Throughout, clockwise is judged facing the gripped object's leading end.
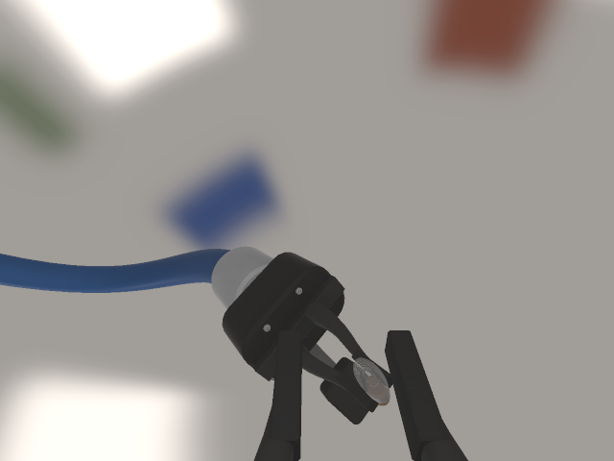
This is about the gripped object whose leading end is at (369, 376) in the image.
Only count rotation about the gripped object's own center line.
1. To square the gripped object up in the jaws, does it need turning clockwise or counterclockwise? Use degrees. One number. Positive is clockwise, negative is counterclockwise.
-11
